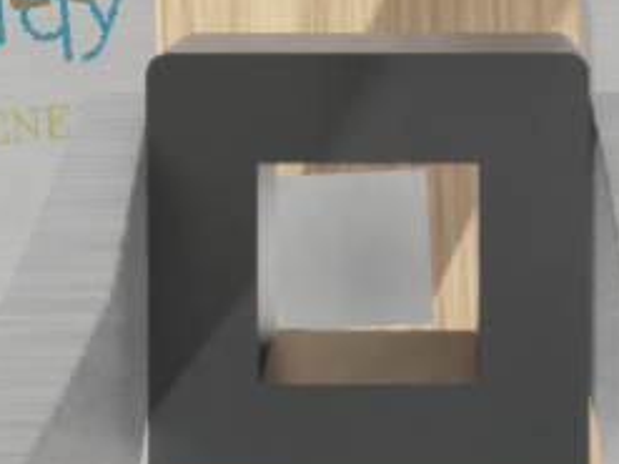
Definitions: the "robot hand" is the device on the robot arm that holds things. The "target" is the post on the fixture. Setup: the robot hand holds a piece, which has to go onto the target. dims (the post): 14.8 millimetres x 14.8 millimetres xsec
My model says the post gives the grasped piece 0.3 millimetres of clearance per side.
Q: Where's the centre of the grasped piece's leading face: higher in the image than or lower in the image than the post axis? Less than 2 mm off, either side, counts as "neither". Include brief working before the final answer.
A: Bottom at (376, 231), post at (353, 249)
Gap along the axis ≈ 44.9 mm
Pushed straight on, it lands at (375, 246)
Its miss has a component of 3.2 px toward the top of the picture
Scale that way ≈ 10.41 px/mm
Offset = 3.2 / 10.41 = 0.3 mm
Answer: neither
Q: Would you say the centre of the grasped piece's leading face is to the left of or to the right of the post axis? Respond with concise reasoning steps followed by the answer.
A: Bottom at (376, 231), post at (353, 249)
Gap along the axis ≈ 44.9 mm
Pushed straight on, it lands at (375, 246)
Its miss has a component of 22.1 px to the right
Scale that way ≈ 10.33 px/mm
Offset = 22.1 / 10.33 = 2.1 mm
Answer: right
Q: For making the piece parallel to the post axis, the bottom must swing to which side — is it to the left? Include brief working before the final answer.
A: Bottom at (376, 231)
10 mm back along its center line: (372, 252)
If it were straight, that would be at (376, 226)
The difference has a component of 4.4 px to the left
At about 13.52 px/mm, that's 4.4 / 13.52 = 0.3 mm
Its upper end leans asin(0.3 / 10) = 2° that way, so its bottom points to the right
Answer: yes
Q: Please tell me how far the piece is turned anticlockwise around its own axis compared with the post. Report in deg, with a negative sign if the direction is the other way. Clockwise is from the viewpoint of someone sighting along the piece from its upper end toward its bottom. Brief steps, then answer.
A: Across its bottom, its midline runs from (177, 230) to (576, 231)
Matched to the post, that would run from (177, 240) to (575, 222)
So it's rolled about 3° clockwise
Answer: -3
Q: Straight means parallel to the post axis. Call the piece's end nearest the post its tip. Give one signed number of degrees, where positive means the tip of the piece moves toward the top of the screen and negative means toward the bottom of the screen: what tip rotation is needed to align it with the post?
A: -11
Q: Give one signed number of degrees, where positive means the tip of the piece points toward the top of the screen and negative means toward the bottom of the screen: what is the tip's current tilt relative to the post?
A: 11
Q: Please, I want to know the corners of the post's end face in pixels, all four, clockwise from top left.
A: (273, 176), (425, 169), (433, 323), (279, 331)
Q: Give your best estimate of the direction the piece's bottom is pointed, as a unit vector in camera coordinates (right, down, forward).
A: [0.03, -0.04, 1.00]
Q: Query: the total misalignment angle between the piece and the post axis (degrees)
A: 11
